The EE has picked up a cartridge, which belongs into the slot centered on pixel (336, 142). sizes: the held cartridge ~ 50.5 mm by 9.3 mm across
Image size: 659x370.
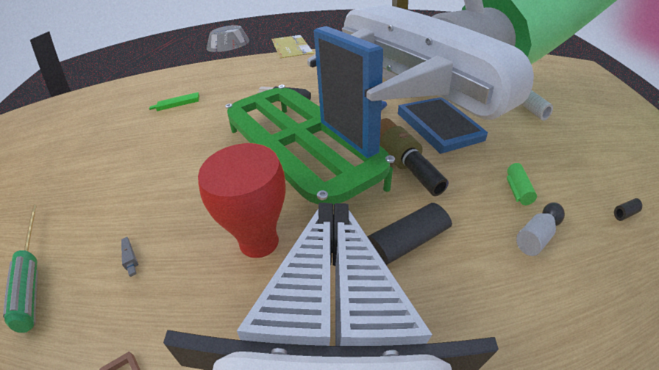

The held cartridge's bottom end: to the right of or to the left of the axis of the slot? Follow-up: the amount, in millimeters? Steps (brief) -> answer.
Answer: Bottom at (348, 137), slot at (336, 142)
Gap along the axis ≈ 5.5 mm
Pushed straight in, it lands at (348, 144)
Its miss has a component of 11.8 px to the right
Scale that way ≈ 1.51 px/mm
Offset = 11.8 / 1.51 = 7.8 mm
=> Right, 7.8 mm
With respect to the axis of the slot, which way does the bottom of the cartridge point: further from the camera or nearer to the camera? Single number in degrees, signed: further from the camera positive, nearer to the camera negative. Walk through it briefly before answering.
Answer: Bottom at (348, 137)
50 mm back along its center line: (346, 66)
If it were straight, that would be at (348, 66)
The difference has a component of 0.6 px nearer to the camera
At about 0.64 px/mm, that's 0.6 / 0.64 = 0.9 mm
Its tail end leans asin(0.9 / 50) = 1° that way, so its bottom points further from the camera
=> 1
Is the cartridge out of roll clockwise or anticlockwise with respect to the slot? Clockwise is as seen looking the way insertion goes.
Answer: Clockwise
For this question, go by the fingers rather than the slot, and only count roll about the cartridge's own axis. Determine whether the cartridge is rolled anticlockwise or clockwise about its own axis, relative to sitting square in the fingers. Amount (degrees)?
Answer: 0°
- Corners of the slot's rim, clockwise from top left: (305, 128), (320, 122), (371, 158), (354, 166)
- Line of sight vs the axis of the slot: 55°
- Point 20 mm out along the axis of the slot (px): (335, 116)
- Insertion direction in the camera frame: [0.03, 0.74, 0.67]
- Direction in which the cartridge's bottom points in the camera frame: [0.05, 0.73, 0.68]
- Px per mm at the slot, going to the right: 1.5
